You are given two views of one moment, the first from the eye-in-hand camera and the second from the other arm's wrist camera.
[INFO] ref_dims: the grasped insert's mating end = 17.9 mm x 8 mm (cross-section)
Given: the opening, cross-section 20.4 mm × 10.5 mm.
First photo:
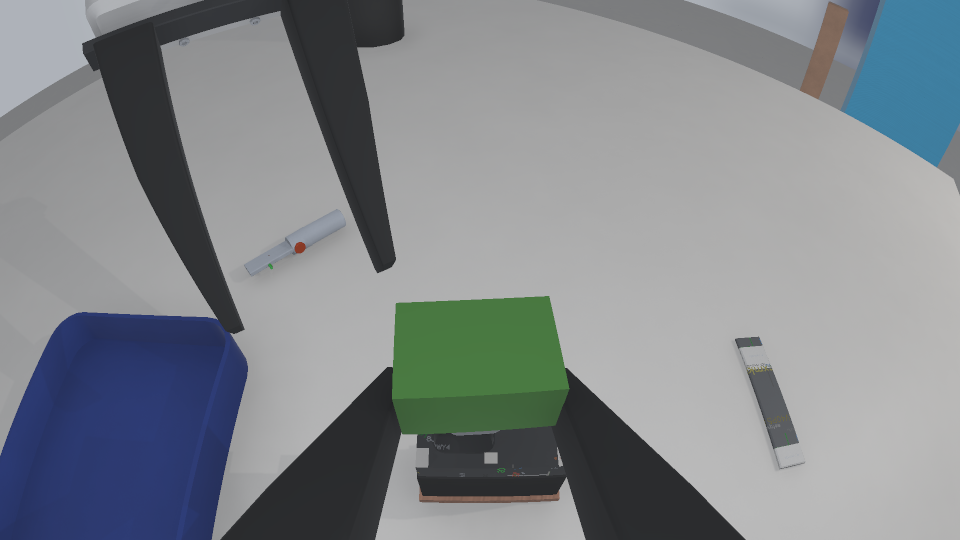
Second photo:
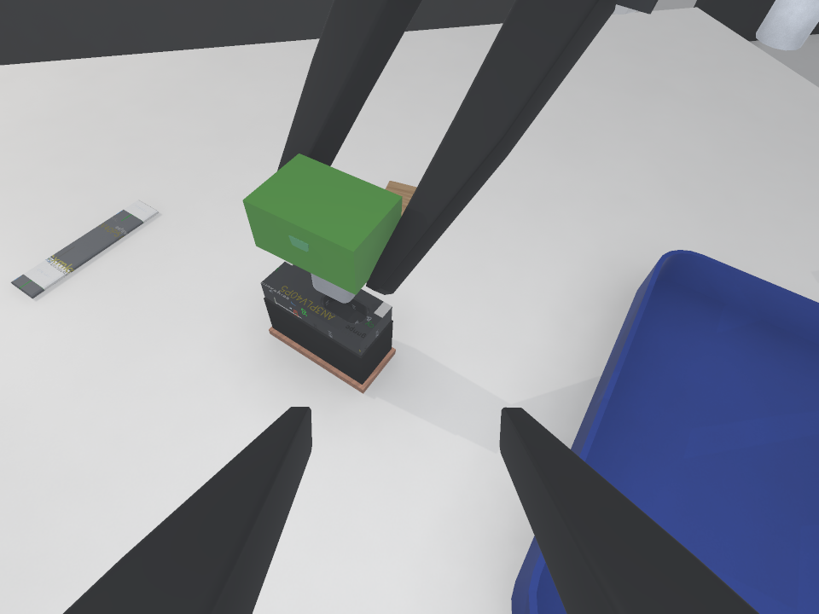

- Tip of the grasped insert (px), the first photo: (474, 424)
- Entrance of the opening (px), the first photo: (463, 438)
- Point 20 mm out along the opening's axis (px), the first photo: (462, 412)
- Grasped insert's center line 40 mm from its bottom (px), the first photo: (476, 358)
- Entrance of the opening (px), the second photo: (344, 306)
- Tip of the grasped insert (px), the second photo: (334, 289)
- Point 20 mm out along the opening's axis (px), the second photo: (342, 274)
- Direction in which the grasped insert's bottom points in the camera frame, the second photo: [-0.06, 0.59, 0.80]
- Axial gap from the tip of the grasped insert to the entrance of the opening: 9.1 mm
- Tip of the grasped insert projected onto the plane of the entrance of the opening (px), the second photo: (335, 303)
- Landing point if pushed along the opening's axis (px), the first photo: (474, 434)
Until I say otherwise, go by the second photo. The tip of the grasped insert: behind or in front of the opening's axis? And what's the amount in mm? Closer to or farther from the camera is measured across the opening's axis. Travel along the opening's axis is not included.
Behind, 1.7 mm
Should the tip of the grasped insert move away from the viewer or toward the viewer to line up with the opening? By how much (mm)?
Toward, 1.7 mm
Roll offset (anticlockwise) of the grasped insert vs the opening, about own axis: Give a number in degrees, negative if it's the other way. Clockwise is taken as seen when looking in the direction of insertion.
4
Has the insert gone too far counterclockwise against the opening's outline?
Yes
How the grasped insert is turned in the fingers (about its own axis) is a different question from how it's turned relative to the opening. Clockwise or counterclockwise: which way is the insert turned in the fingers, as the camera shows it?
counterclockwise
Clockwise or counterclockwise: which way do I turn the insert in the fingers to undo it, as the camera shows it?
clockwise
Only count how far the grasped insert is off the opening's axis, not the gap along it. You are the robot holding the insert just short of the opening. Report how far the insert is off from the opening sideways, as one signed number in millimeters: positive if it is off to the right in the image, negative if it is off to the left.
-3.6 mm
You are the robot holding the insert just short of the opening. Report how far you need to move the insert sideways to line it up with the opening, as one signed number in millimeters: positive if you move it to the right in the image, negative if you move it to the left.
+3.6 mm
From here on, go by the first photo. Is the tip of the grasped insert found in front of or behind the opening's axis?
Behind
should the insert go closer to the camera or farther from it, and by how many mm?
closer to the camera, 1.2 mm
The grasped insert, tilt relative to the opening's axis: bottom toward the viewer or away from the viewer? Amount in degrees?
0 degrees
